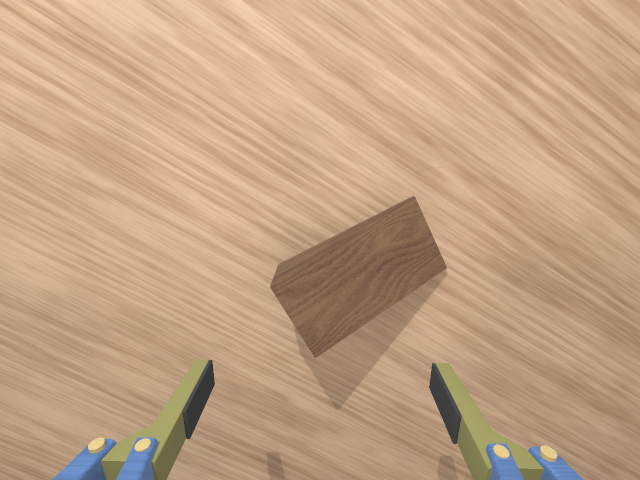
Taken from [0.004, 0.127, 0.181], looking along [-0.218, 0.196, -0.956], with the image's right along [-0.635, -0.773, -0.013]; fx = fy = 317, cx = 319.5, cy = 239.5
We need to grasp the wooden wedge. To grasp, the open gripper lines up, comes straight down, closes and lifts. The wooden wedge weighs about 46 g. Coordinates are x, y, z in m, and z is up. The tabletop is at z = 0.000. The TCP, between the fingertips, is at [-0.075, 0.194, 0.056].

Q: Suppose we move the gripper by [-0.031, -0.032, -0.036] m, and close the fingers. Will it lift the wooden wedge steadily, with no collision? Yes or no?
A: No
